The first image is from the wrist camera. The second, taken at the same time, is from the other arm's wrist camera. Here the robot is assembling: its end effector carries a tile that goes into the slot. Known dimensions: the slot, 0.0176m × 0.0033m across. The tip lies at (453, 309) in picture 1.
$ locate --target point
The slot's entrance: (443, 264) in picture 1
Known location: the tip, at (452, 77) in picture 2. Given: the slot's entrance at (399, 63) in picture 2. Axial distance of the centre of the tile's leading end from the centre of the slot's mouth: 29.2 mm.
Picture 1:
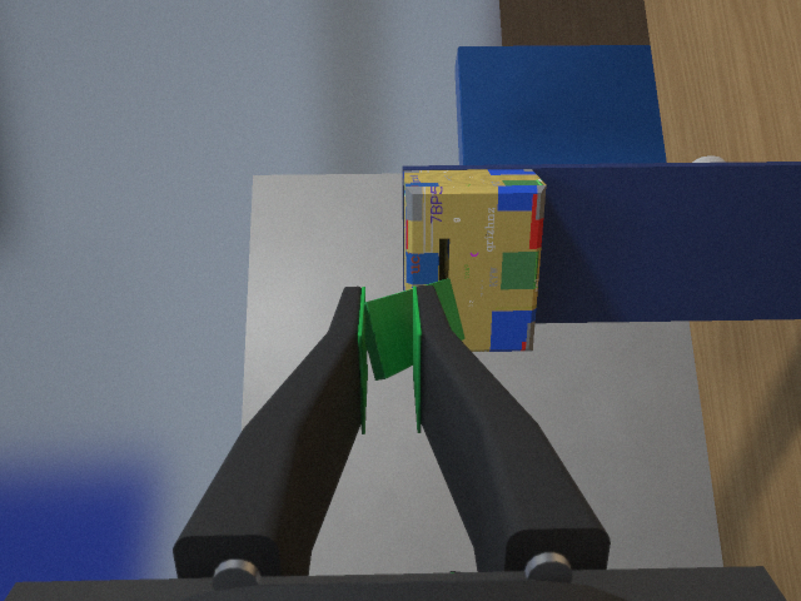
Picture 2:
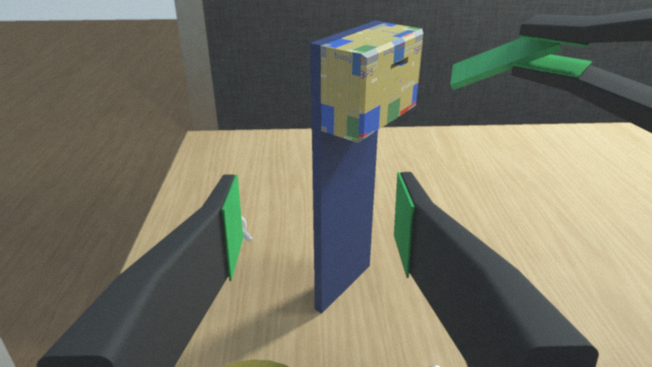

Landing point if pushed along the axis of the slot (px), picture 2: (397, 65)
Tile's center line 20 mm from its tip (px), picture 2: (496, 60)
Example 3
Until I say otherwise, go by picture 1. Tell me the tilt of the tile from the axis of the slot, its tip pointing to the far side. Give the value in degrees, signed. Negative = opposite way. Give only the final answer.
+21
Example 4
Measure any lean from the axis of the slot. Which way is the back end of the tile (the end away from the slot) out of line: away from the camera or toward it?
Toward it
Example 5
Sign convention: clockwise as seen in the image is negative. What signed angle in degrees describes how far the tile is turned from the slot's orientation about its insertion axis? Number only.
19
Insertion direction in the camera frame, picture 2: [-0.80, -0.31, 0.51]
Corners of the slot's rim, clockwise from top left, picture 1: (439, 238), (449, 238), (448, 290), (438, 290)
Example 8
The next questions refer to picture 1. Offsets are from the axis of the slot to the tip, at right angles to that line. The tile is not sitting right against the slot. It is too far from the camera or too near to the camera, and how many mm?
Too far from the camera, by 2 mm.
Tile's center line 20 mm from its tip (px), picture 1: (421, 321)
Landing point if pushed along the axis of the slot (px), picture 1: (444, 271)
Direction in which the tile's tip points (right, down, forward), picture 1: [0.47, -0.14, 0.87]
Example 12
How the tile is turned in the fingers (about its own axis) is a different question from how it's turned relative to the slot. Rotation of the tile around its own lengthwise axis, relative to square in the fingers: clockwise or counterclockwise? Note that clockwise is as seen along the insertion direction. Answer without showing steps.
Counterclockwise
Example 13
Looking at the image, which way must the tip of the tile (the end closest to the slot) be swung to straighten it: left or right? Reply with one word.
left
